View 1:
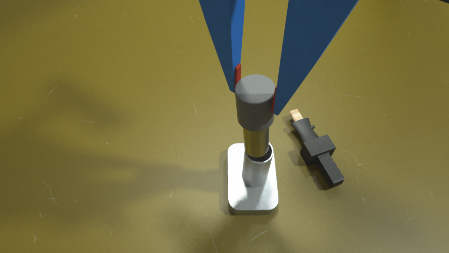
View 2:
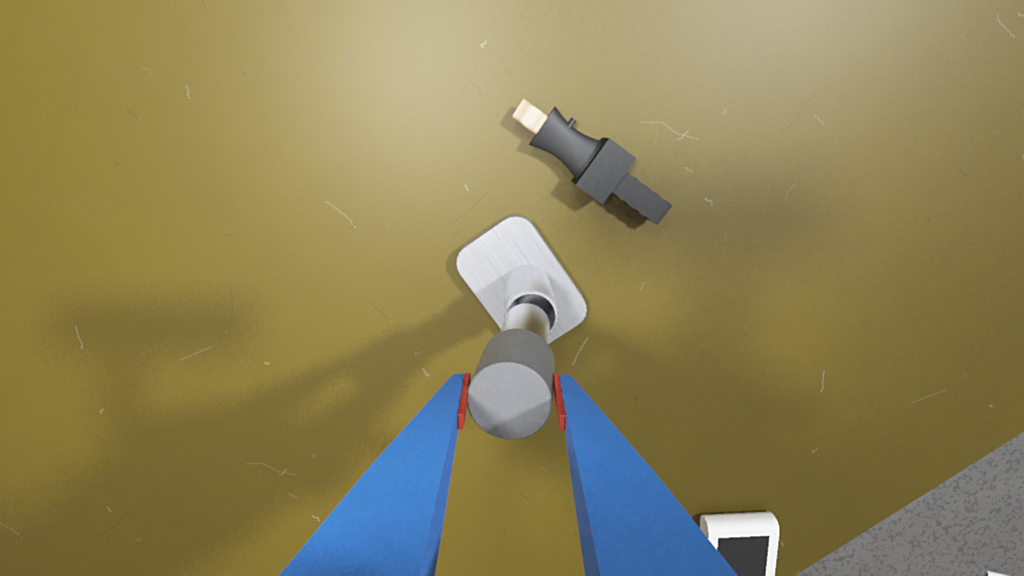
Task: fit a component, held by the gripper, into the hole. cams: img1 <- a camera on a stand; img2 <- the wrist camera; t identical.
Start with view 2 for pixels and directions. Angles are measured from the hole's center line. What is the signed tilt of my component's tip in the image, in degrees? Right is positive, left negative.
7°

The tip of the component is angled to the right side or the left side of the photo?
It is angled to the right side.

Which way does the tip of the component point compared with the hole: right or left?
Right

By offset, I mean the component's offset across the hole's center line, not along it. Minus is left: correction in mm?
1.9 mm

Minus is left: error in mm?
-1.9 mm

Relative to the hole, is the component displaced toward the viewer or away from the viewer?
Away from the viewer

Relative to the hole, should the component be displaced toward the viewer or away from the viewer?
Toward the viewer
